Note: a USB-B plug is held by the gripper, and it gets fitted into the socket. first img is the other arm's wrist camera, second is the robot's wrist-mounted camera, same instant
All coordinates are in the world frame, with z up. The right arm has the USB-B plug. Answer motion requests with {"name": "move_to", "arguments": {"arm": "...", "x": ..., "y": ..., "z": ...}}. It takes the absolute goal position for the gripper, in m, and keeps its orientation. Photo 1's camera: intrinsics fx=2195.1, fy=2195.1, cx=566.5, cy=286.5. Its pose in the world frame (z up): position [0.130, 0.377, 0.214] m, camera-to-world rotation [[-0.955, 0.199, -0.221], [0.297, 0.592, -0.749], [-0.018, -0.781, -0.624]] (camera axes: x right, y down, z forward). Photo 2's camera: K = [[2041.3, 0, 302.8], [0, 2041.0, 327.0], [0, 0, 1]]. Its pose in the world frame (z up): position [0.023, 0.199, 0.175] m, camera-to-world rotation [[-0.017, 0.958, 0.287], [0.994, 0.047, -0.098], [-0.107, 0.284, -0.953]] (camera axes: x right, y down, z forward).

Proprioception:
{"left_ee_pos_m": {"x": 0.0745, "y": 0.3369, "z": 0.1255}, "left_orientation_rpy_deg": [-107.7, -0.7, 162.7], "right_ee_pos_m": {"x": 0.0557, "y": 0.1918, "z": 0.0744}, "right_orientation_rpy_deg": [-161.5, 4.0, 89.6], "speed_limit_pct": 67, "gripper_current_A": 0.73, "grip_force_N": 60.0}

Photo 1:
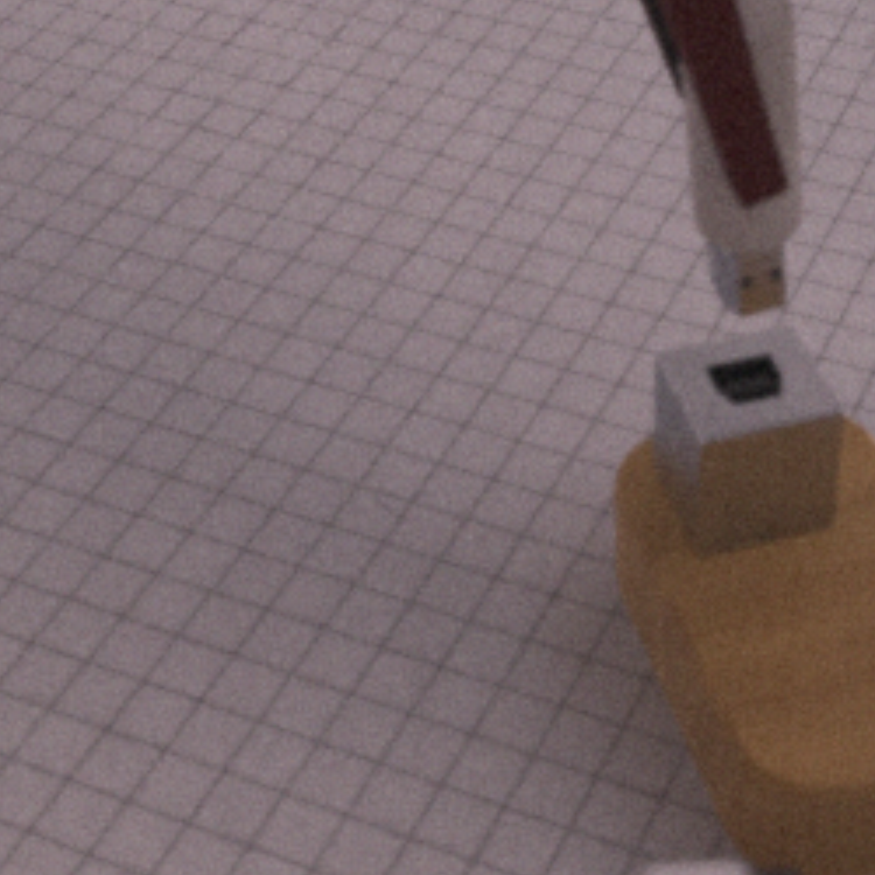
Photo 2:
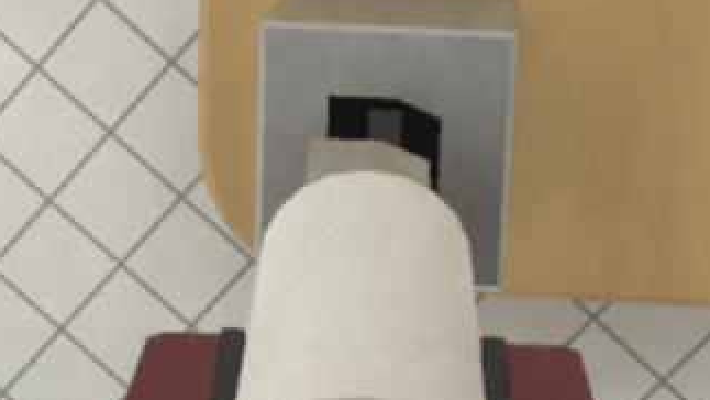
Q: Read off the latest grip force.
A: 60.0 N
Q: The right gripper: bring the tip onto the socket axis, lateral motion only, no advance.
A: {"name": "move_to", "arguments": {"arm": "right", "x": 0.0559, "y": 0.1918, "z": 0.0744}}
